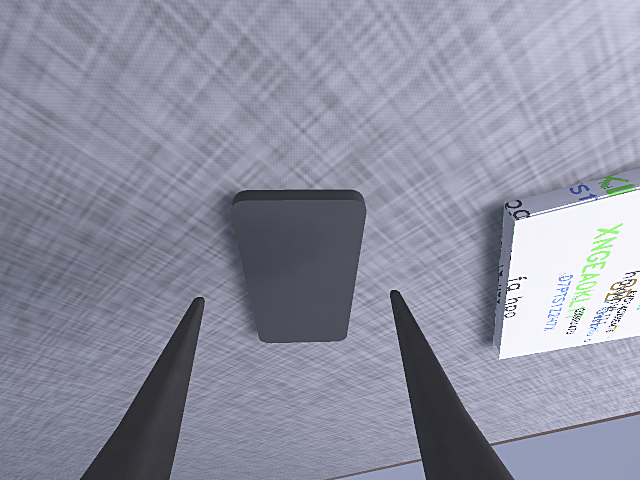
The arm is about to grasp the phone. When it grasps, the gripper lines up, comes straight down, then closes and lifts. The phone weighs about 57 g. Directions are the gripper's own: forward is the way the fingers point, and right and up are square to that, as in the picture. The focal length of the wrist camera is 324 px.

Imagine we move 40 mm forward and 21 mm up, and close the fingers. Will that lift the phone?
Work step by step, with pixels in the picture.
Open fingertips: (210, 201) and (379, 196)
Their height above the table: 6 mm
Way in: clear.
The fingers overlap it by 2 mm from their tips.
They meet a corner or a slope.
That's too steep for friction to hold.
Answer: No

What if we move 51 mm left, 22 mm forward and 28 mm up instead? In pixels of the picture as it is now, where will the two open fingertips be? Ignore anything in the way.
(74, 219) and (268, 213)

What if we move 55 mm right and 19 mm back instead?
(336, 334) and (537, 326)

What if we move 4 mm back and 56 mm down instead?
(229, 364) and (376, 359)

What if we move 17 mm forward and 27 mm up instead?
(196, 225) and (391, 219)
